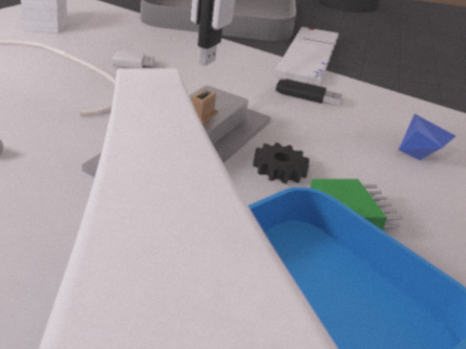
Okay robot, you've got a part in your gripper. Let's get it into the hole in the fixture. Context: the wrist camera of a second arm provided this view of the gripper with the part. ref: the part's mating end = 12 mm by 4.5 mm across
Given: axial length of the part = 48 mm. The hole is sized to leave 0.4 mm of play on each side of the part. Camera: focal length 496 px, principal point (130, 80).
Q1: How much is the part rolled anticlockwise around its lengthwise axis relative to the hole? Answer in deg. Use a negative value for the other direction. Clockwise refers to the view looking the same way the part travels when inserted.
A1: 0.0
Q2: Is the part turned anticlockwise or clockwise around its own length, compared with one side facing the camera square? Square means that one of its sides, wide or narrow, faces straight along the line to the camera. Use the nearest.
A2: clockwise
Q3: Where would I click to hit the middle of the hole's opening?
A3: (203, 95)
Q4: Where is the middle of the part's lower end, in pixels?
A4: (207, 62)
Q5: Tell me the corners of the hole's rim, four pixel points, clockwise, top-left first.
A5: (194, 97), (205, 90), (212, 92), (202, 99)
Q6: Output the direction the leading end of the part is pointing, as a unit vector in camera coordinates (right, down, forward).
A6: [-0.03, 0.90, 0.43]
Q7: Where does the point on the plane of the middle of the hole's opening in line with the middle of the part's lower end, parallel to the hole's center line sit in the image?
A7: (203, 95)
